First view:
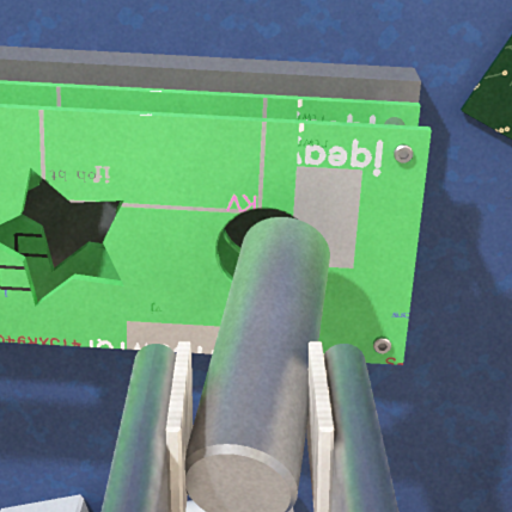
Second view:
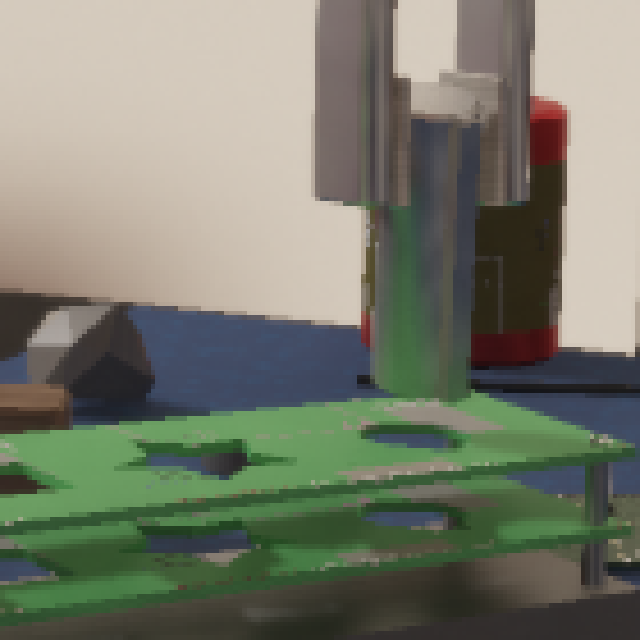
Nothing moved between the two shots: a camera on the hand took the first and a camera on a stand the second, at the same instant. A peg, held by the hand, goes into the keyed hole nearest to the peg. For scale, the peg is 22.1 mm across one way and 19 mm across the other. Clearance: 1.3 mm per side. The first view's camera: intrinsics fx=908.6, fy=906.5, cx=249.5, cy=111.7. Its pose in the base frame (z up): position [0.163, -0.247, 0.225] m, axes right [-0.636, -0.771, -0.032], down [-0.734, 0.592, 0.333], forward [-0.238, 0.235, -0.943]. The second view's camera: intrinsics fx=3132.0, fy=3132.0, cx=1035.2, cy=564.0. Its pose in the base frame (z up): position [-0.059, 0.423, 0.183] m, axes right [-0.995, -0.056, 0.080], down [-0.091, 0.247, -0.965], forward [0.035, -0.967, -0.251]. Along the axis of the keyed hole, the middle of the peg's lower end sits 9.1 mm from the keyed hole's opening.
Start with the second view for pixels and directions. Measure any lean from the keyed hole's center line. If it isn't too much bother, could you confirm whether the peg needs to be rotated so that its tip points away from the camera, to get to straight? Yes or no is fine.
No

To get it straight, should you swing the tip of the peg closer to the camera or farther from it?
closer

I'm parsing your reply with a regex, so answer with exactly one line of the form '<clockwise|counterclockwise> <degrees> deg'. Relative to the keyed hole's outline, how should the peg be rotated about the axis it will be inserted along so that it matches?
clockwise 3 deg

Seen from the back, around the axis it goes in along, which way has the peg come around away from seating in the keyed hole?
Counterclockwise

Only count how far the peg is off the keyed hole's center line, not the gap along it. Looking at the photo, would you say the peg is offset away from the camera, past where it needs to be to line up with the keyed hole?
Yes

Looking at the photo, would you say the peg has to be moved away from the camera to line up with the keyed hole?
No

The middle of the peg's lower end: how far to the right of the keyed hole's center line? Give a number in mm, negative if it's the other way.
0.5

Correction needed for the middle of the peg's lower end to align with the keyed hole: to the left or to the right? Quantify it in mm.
Left, 0.5 mm
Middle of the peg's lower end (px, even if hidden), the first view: [286, 249]
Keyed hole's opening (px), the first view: [264, 252]
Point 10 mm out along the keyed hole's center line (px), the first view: [263, 274]
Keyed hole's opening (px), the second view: [415, 434]
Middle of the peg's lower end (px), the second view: [419, 382]
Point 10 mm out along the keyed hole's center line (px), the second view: [416, 385]
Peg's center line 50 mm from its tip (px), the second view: [429, 149]
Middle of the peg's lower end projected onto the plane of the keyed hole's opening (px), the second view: [418, 426]
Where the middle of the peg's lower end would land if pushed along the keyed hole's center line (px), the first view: [286, 230]
